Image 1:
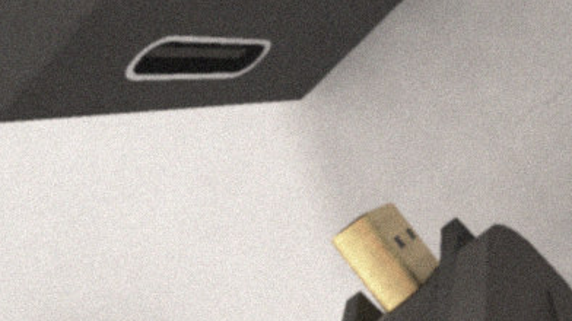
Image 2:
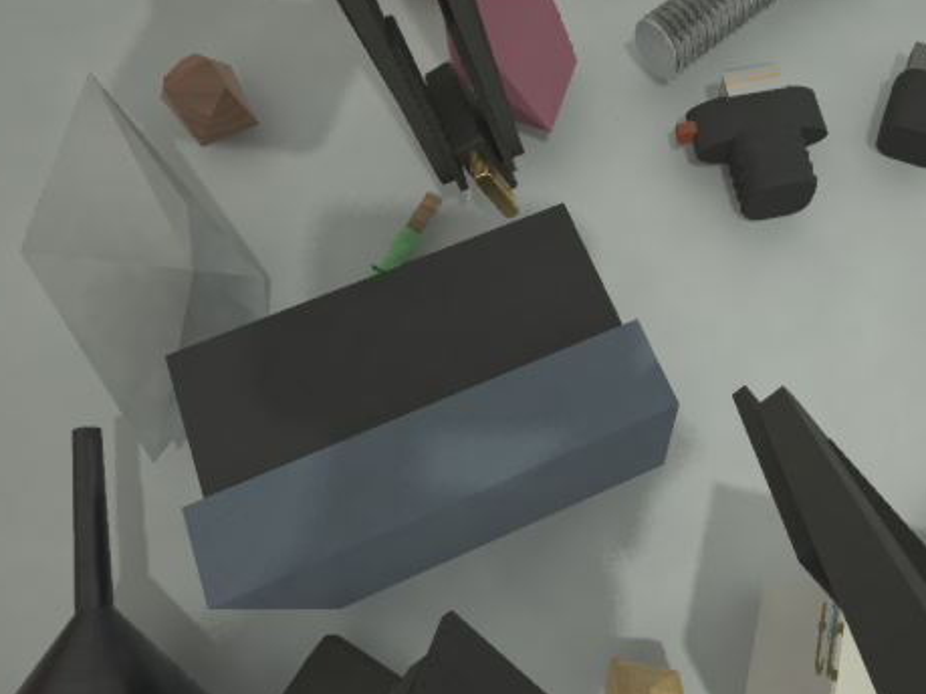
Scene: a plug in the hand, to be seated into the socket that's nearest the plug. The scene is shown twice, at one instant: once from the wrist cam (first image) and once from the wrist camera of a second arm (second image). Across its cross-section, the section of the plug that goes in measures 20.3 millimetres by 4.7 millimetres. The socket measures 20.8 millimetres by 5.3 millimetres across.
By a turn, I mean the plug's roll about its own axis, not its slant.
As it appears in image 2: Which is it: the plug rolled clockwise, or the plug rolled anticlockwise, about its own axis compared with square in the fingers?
Anticlockwise
